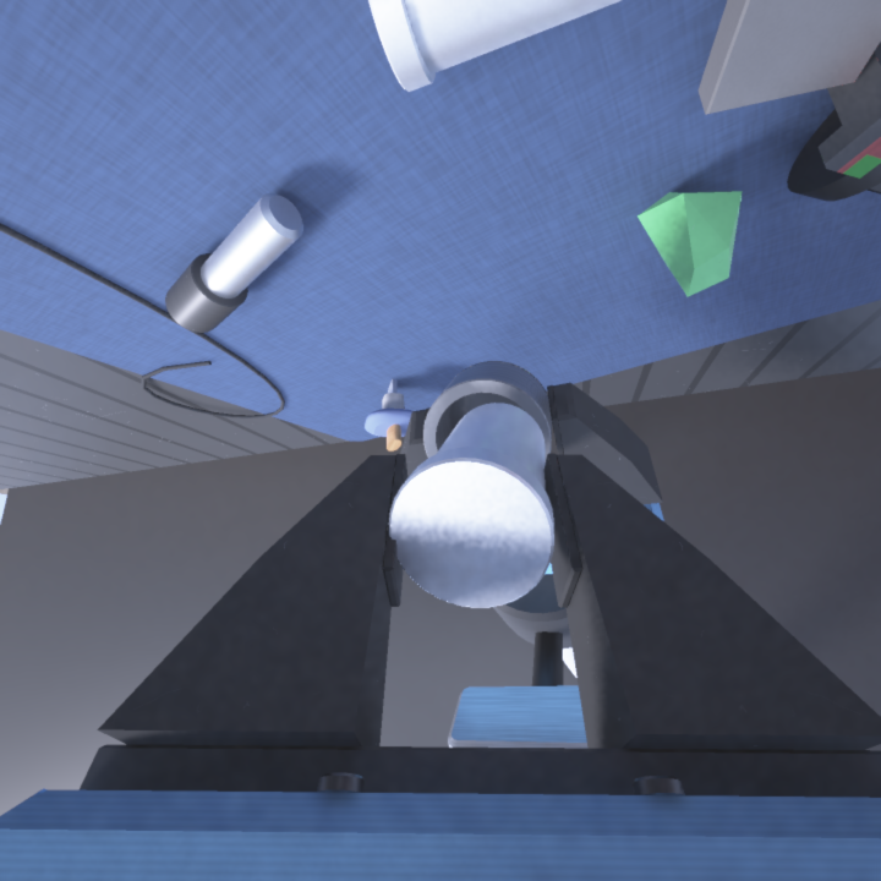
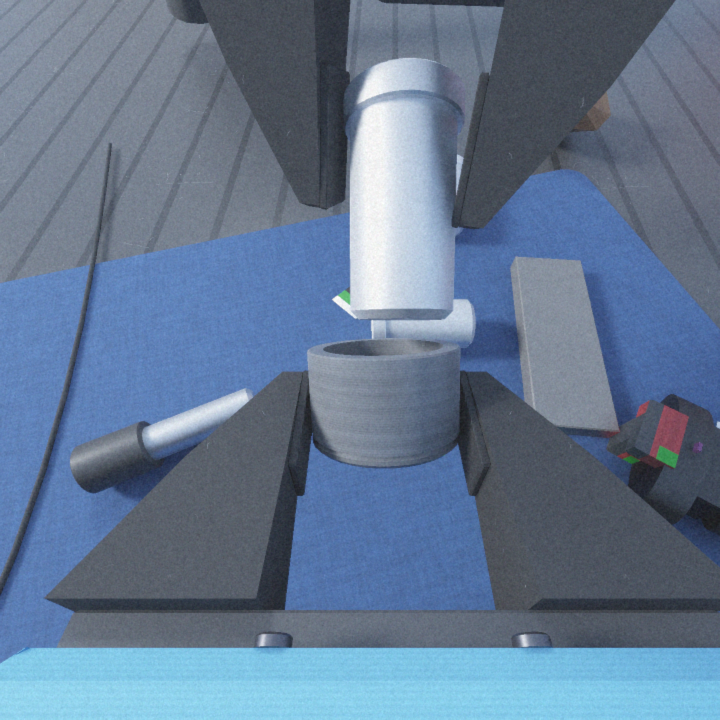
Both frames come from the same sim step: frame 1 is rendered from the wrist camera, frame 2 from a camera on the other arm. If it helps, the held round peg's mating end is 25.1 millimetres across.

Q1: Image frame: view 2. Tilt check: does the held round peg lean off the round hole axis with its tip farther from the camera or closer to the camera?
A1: Closer
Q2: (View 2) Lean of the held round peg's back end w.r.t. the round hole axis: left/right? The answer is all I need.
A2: Right
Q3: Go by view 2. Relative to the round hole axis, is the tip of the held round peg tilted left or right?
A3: Left
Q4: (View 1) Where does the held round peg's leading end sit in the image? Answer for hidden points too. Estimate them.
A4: (498, 446)
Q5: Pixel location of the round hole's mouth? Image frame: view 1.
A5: (485, 442)
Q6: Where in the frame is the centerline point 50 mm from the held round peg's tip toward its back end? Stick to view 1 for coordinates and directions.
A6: (468, 535)
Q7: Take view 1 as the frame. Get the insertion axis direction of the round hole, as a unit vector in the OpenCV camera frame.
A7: [0.22, -0.39, 0.90]
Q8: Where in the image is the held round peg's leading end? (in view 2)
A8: (401, 319)
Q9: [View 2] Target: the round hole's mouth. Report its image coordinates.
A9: (382, 346)
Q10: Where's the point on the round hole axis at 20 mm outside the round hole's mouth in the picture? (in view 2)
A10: (380, 263)
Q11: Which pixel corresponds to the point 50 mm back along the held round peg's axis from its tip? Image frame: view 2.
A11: (403, 105)
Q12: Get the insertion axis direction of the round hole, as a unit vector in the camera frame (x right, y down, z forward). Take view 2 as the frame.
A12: [0.03, 0.98, 0.18]
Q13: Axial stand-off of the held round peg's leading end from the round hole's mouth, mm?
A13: 6.4 mm
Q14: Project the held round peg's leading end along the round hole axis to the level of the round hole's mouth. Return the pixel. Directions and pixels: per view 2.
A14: (401, 345)
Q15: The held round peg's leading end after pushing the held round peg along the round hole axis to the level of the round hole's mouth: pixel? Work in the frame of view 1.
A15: (500, 437)
